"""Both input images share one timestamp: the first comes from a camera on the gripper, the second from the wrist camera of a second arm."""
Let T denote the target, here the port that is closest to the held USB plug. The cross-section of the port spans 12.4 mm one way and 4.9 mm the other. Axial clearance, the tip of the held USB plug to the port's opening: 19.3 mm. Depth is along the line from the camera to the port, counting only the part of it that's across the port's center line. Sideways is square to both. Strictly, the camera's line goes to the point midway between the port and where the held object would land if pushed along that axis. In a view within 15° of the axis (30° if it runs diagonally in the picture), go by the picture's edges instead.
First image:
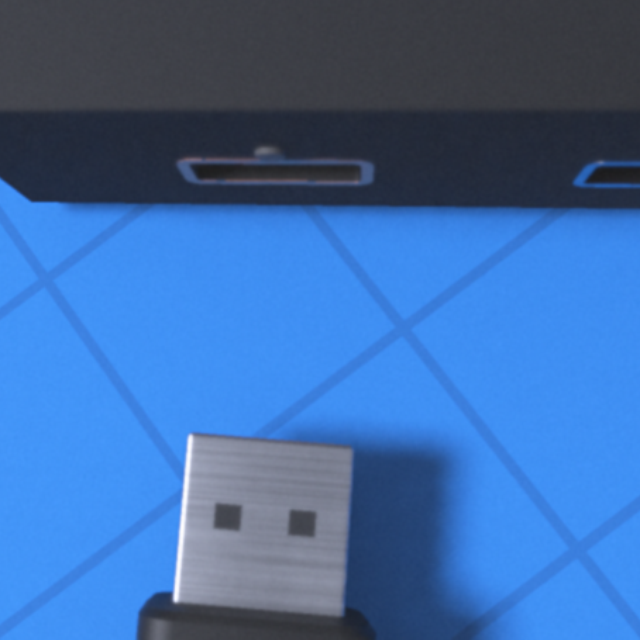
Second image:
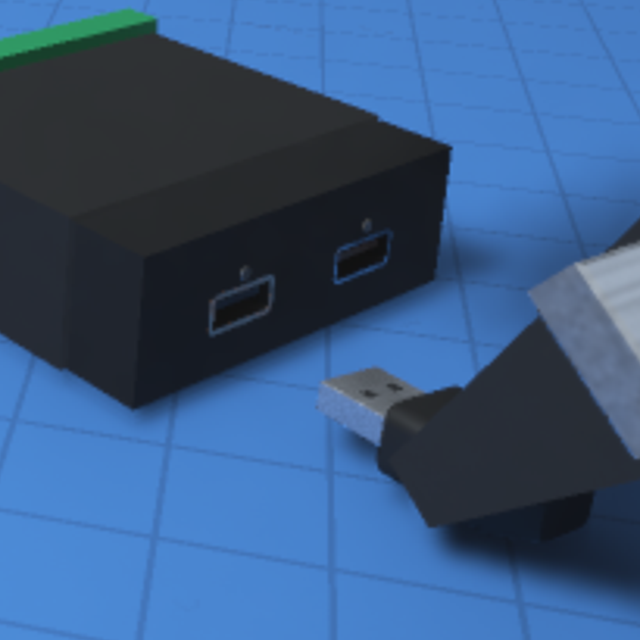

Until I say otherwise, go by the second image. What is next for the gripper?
Swing the held USB plug's rear end 2.3° away from the viewer, pivoting on its tip. Roll it 6.1° anticlockwise, as seen from its rear end. Shift the held USB plug 3.6 mm toward the top of the picture and 2.2 mm toward the viewer. Then guide it straight in.
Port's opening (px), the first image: (276, 172)
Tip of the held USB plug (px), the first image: (270, 439)
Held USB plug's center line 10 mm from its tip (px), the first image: (259, 578)
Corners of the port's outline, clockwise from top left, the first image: (187, 162), (361, 163), (361, 181), (197, 180)
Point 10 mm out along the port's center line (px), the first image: (271, 307)
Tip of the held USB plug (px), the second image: (345, 387)
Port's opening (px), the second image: (241, 304)
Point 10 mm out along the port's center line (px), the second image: (295, 332)
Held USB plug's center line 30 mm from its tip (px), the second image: (537, 493)
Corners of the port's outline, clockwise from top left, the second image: (214, 301), (270, 279), (267, 308), (211, 331)
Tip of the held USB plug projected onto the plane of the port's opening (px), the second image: (238, 330)
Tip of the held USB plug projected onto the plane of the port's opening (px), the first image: (278, 186)
